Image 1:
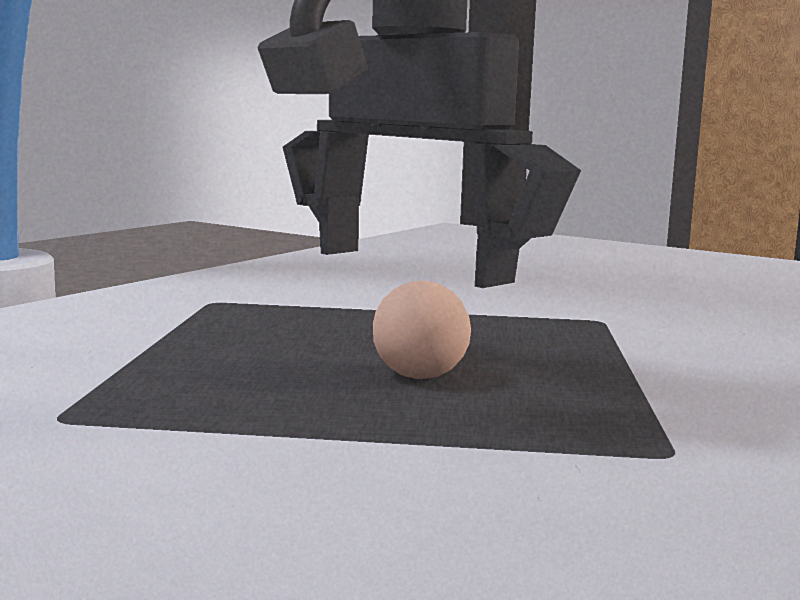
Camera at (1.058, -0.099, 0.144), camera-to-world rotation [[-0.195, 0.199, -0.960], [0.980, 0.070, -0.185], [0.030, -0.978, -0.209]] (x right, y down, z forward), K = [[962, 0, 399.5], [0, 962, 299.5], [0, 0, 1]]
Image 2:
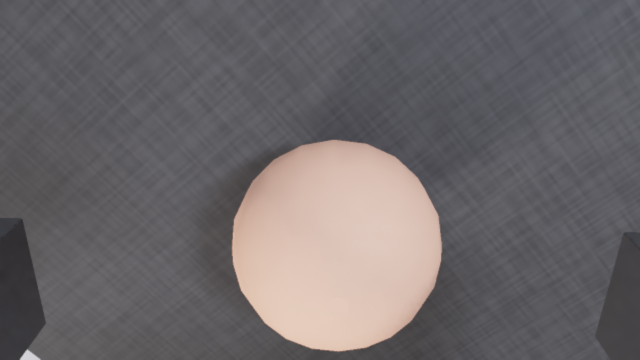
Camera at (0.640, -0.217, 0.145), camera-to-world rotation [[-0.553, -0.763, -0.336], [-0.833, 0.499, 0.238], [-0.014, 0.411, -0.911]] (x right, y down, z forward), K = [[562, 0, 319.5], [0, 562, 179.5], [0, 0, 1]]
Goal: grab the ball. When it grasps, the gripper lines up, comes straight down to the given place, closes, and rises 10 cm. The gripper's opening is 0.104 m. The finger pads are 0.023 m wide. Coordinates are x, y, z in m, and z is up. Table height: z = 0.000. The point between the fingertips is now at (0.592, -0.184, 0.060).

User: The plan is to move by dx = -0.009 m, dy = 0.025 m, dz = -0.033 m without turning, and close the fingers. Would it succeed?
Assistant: Yes
